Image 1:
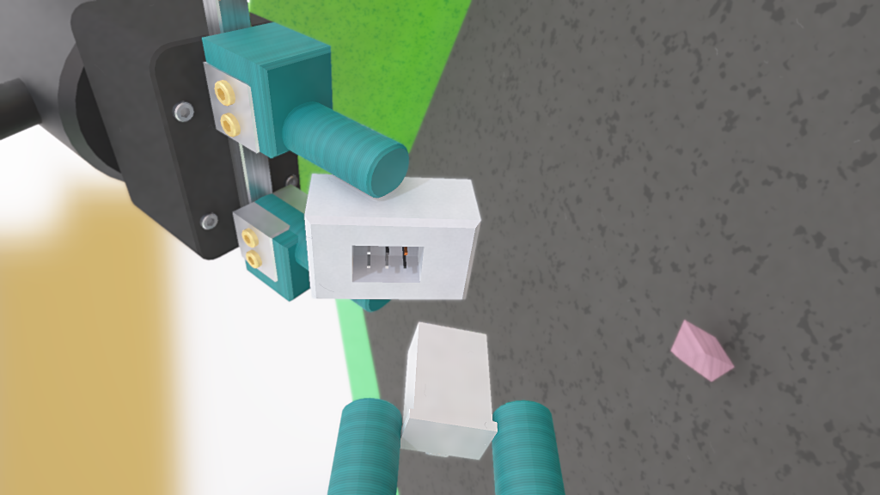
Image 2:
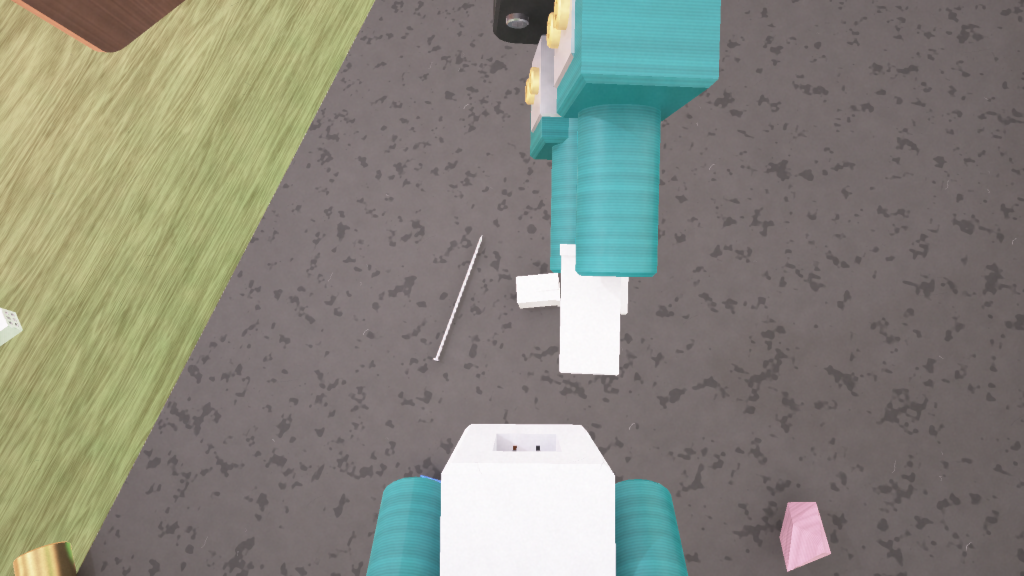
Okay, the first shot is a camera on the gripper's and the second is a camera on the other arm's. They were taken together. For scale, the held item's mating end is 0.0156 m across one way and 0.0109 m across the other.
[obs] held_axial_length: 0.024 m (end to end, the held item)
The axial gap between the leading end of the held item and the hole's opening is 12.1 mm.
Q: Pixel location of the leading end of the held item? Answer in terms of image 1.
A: (446, 342)

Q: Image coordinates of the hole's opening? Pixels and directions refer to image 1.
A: (387, 264)

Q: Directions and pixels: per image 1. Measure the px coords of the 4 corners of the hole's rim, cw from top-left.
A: (351, 245), (424, 246), (420, 282), (352, 282)

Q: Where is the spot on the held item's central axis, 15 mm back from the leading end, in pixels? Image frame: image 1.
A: (446, 399)

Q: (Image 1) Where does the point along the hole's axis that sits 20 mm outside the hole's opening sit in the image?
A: (388, 333)

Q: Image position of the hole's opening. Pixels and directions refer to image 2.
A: (526, 441)

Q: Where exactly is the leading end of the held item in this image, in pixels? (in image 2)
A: (590, 367)

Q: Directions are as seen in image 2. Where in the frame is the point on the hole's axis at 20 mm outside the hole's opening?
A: (527, 326)

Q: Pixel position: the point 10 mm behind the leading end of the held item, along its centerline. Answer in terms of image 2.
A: (591, 316)

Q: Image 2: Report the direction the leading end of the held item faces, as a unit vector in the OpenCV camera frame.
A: [-0.01, 1.00, 0.04]

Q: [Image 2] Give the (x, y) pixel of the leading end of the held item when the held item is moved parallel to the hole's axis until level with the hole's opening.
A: (590, 429)

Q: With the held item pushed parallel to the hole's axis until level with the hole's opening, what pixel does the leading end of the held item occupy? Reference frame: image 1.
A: (441, 303)

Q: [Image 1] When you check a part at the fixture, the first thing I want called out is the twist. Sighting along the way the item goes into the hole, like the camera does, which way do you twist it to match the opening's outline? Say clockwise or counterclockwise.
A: counterclockwise

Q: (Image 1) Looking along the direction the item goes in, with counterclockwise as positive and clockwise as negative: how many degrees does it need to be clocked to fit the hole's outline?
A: 9°

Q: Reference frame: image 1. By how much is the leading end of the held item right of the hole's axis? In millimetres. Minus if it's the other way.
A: +12.0

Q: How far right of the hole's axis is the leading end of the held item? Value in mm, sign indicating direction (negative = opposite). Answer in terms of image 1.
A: +12.0

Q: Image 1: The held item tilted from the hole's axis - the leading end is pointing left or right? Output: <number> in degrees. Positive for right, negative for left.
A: +6

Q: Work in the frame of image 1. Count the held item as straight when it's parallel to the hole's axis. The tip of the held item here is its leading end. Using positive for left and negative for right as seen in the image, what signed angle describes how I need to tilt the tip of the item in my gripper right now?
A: 6°

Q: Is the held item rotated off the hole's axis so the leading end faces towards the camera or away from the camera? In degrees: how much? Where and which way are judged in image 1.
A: 0 deg

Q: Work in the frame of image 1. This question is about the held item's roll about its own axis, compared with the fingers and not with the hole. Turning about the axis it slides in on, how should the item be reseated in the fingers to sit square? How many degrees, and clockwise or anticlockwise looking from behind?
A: 14 degrees anticlockwise

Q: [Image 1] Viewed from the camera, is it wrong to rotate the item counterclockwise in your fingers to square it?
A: No

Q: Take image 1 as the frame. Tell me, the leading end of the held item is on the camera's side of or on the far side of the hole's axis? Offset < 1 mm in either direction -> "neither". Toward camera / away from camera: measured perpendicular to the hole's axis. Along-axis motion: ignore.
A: Far side

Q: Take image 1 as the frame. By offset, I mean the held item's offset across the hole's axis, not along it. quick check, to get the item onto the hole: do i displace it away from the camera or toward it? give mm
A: toward the camera, 14.4 mm

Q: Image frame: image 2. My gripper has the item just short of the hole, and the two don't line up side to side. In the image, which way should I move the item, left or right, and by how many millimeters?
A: Left, 11.8 mm

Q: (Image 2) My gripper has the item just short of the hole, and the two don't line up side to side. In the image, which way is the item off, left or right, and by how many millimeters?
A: Right, 11.8 mm
